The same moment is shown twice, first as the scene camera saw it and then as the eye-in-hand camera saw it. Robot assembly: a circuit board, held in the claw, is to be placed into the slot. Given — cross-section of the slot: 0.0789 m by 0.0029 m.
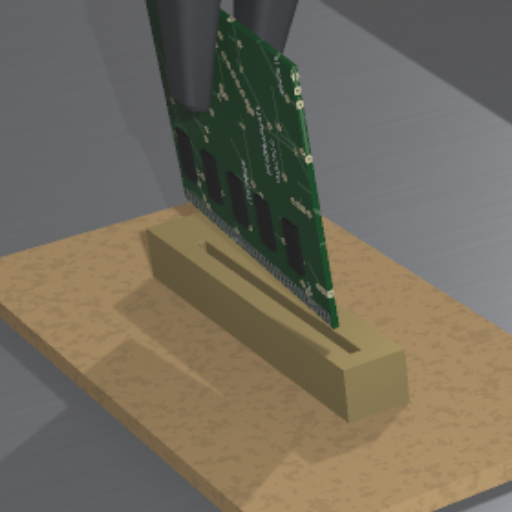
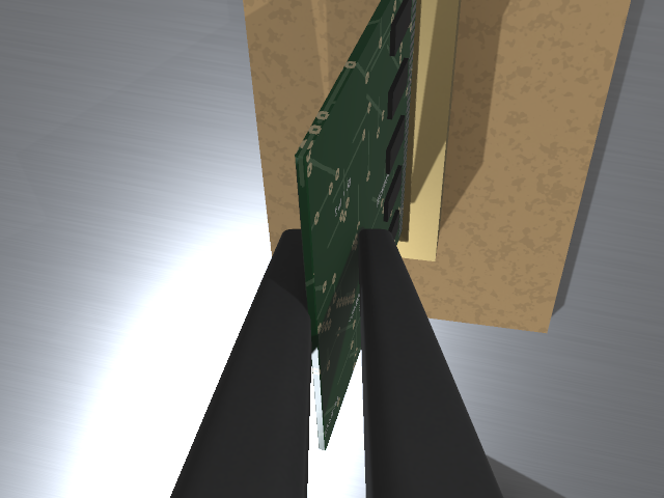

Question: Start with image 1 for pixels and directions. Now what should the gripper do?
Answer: Swing the circuit board's tail end 3° right and 7° away from the camera, pivoting on its leading end. Shift the circuit board 2.6 mm right and 5.5 mm toward the camera. Then guide it straight in.
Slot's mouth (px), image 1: [273, 294]
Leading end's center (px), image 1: [259, 260]
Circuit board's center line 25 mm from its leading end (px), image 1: [242, 172]
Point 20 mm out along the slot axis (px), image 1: [264, 219]
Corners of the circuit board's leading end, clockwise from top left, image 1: [188, 201], [194, 199], [336, 324], [330, 326]
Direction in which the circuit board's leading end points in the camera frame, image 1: [0.05, 0.79, 0.61]
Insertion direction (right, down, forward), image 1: [0.02, 0.87, 0.50]
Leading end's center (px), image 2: [406, 111]
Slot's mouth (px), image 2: [408, 119]
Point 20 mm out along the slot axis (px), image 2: [397, 163]
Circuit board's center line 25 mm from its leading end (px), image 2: [379, 177]
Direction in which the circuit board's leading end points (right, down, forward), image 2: [0.29, -0.69, 0.66]
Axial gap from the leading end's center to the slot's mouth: 7.1 mm
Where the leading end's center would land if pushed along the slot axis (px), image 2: [410, 97]
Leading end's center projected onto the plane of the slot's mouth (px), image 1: [262, 285]
